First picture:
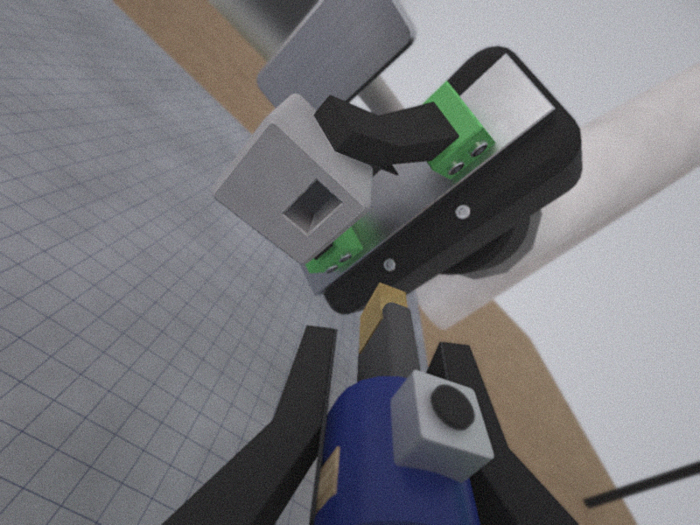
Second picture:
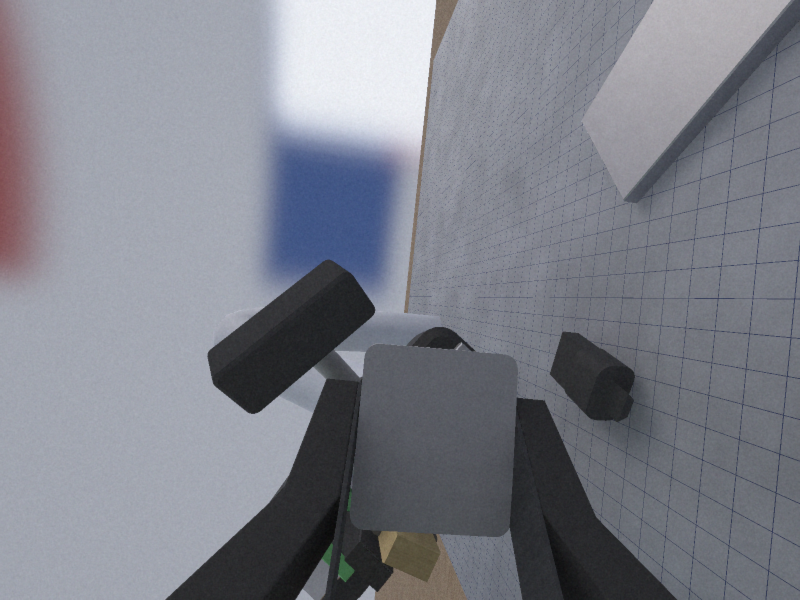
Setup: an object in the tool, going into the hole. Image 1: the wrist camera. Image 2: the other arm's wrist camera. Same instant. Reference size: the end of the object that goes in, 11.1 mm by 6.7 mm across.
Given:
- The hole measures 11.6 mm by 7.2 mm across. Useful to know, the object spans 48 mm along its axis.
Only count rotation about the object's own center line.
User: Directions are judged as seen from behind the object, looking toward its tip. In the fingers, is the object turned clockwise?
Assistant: Yes
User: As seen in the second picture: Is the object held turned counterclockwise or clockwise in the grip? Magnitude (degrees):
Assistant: 16° counterclockwise
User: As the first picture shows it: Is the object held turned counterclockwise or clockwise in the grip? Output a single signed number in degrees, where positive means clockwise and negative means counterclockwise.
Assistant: 16
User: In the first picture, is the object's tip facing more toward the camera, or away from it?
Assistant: Away
